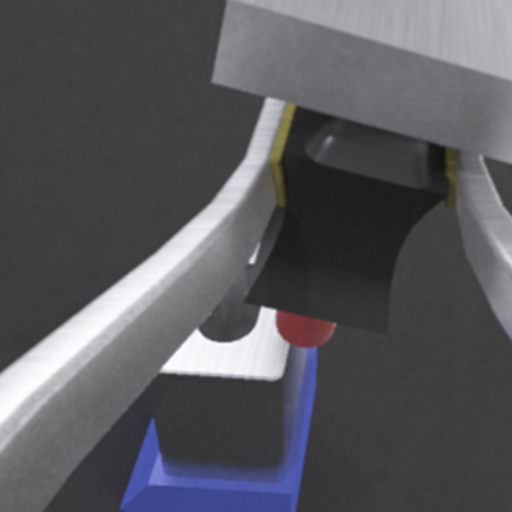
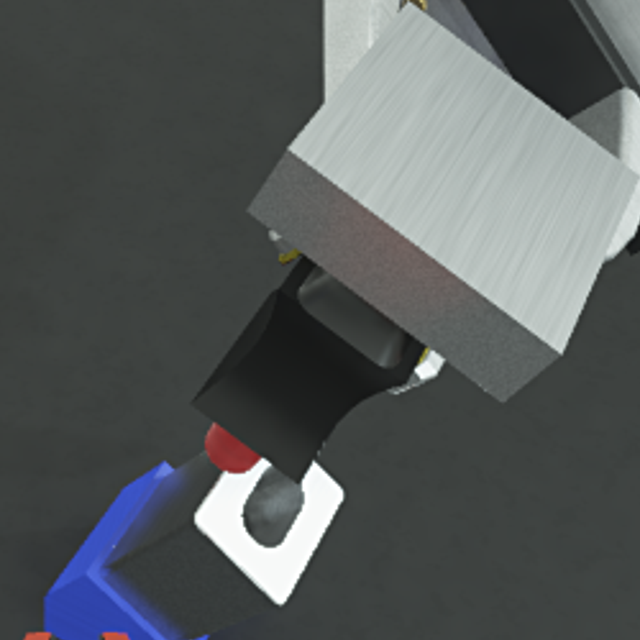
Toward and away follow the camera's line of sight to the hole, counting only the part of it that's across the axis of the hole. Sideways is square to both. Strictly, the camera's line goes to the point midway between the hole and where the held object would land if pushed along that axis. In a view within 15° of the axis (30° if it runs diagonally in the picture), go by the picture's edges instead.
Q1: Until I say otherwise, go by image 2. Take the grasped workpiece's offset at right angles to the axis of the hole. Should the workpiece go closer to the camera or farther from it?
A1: Farther
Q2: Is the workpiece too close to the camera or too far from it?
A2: Too close
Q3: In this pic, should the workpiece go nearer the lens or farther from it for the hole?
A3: Farther
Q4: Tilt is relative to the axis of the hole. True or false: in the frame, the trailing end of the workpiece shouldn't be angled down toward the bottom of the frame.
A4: False
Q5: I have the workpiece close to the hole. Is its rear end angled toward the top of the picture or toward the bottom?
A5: Top
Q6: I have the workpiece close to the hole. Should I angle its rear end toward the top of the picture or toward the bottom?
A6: Bottom
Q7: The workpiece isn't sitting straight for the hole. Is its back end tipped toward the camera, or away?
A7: Toward
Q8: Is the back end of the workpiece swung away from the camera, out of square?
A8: No
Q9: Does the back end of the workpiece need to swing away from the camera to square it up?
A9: Yes
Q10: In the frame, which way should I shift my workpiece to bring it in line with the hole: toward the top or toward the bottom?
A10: bottom
